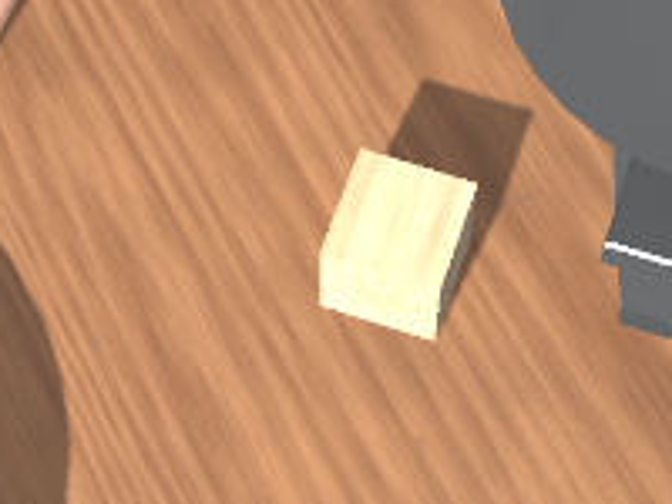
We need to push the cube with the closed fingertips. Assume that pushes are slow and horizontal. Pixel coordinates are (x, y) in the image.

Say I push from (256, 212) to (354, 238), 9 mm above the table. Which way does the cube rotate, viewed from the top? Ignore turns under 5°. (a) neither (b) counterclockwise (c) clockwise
a

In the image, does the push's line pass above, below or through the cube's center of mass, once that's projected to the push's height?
Through it

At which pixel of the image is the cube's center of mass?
(397, 245)
